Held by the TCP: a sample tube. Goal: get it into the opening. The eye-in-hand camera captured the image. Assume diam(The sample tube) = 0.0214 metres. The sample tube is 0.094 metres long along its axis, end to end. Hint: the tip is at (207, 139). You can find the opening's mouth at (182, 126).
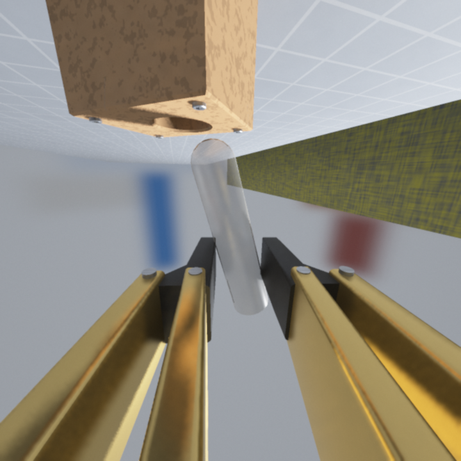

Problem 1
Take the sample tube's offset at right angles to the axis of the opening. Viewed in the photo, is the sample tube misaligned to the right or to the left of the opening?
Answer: Right
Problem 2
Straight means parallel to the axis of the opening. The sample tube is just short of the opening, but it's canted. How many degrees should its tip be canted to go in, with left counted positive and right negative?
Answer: -15.2°
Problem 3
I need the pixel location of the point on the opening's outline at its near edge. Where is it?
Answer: (179, 118)
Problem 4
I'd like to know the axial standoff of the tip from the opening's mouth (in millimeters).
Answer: 4.8
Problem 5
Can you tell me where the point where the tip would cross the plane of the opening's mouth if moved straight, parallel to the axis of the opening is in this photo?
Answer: (206, 128)
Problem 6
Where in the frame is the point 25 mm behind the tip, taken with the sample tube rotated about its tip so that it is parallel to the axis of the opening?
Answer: (208, 194)
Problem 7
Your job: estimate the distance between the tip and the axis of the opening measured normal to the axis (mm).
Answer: 10.8
